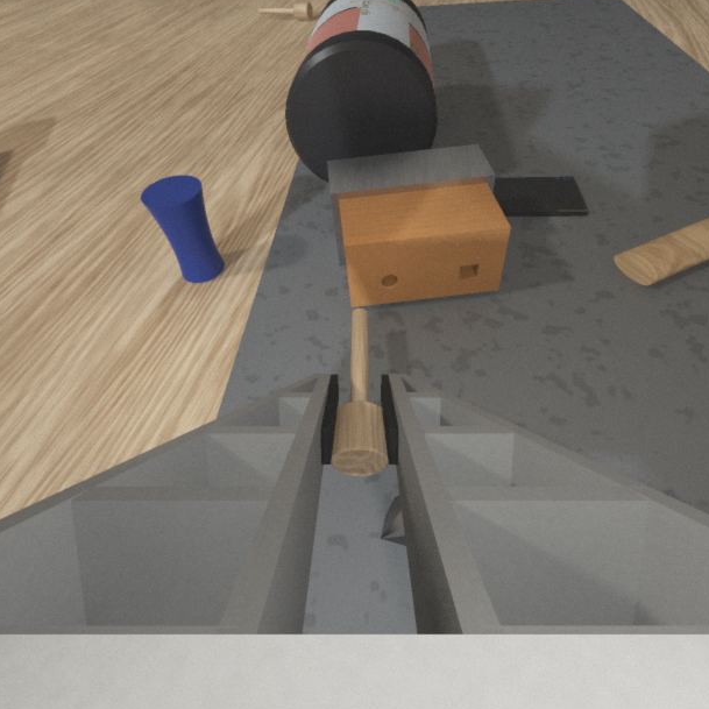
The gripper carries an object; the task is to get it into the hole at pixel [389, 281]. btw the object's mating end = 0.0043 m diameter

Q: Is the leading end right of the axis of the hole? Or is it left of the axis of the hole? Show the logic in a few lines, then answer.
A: Leading end at (359,314), hole at (389,281)
Gap along the axis ≈ 11.5 mm
Pushed straight in, it lands at (356,285)
Its miss has a component of 33.9 px left
Scale that way ≈ 3.42 px/mm
Offset = 33.9 / 3.42 = 9.9 mm
Answer: Left

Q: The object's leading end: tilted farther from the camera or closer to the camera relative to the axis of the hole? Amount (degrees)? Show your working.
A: Leading end at (359,314)
30 mm back along its center line: (359,405)
If it were straight, that would be at (371,406)
The difference has a component of 2.7 px closer to the camera
At about 2.39 px/mm, that's 2.7 / 2.39 = 1.1 mm
Its back end leans asin(1.1 / 30) = 2° that way, so its leading end points farther from the camera
Answer: 2° farther

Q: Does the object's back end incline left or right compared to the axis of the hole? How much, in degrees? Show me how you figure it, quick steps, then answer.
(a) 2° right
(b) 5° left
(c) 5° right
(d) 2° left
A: Leading end at (359,314)
30 mm back along its center line: (359,405)
If it were straight, that would be at (371,406)
The difference has a component of 11.6 px left
At about 4.33 px/mm, that's 11.6 / 4.33 = 2.7 mm
Its back end leans asin(2.7 / 30) = 5° that way, so its leading end points right
Answer: b

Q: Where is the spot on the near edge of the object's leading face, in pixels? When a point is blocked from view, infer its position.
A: (358,308)

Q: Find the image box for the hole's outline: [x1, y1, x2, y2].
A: [381, 275, 397, 287]

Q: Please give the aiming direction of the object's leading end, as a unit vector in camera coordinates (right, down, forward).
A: [0.00, -0.70, 0.71]
